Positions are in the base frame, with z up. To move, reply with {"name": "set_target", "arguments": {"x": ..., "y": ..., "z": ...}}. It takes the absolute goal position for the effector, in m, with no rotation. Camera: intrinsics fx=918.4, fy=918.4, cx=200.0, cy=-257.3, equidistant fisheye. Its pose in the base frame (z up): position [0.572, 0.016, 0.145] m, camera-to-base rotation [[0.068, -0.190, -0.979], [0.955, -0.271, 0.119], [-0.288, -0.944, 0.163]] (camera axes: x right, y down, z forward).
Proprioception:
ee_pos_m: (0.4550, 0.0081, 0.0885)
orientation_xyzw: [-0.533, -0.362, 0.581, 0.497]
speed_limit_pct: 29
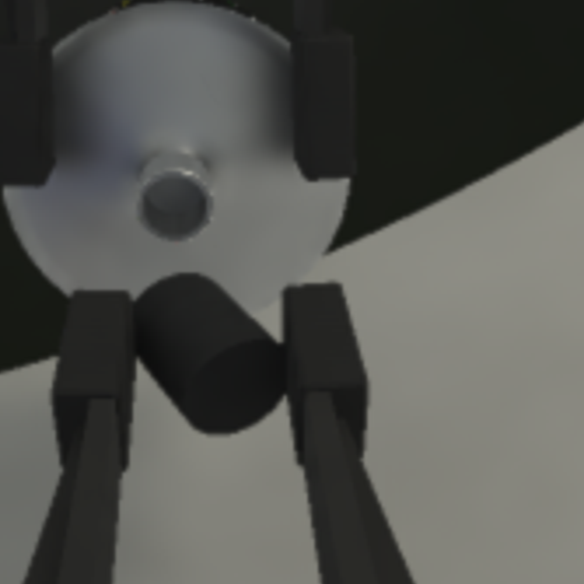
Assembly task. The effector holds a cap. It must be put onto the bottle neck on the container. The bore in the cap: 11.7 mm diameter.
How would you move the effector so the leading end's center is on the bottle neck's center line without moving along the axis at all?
{"name": "set_target", "arguments": {"x": 0.4543, "y": 0.0128, "z": 0.1035}}
